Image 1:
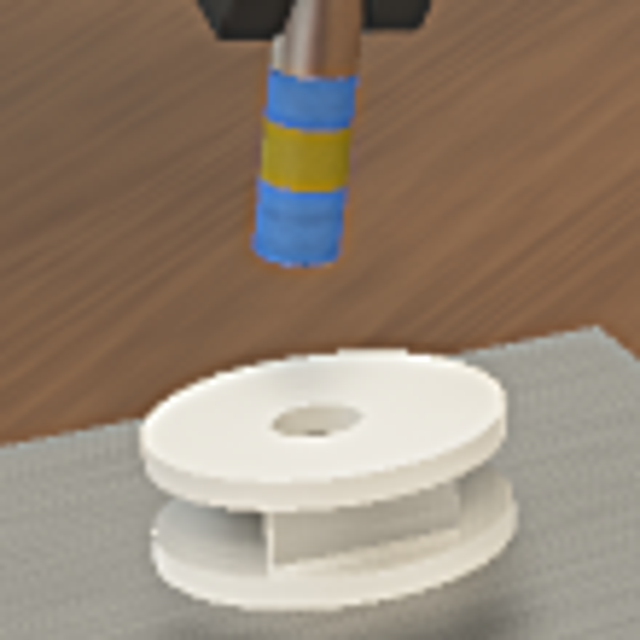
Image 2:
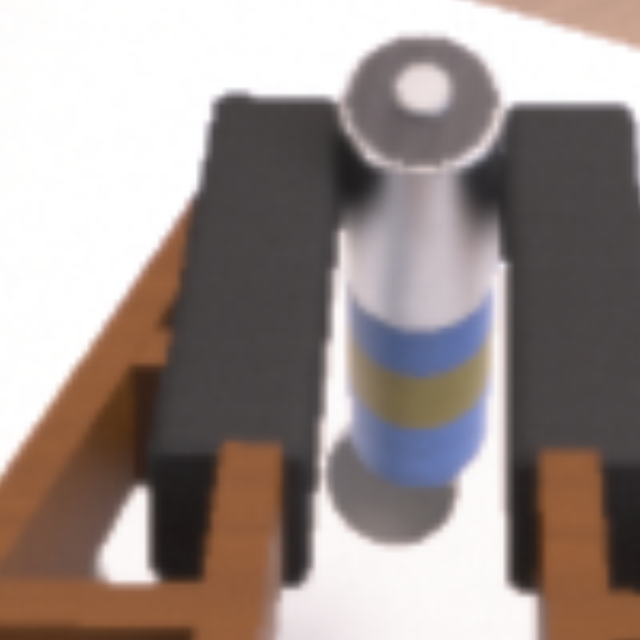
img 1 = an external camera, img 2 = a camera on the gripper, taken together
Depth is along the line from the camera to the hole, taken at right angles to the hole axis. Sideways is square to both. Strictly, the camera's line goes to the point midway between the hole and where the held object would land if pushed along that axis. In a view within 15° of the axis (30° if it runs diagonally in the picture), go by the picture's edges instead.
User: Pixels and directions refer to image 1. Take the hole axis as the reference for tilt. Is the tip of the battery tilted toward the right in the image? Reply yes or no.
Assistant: no
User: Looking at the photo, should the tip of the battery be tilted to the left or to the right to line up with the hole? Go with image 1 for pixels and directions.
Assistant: To the right.
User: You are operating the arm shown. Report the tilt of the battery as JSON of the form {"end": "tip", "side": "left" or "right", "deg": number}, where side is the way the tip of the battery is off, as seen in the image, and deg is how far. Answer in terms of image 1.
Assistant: {"end": "tip", "side": "left", "deg": 10}
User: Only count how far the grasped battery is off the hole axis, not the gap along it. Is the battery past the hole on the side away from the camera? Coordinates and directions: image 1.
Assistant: Yes
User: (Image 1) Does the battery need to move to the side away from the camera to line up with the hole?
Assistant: No
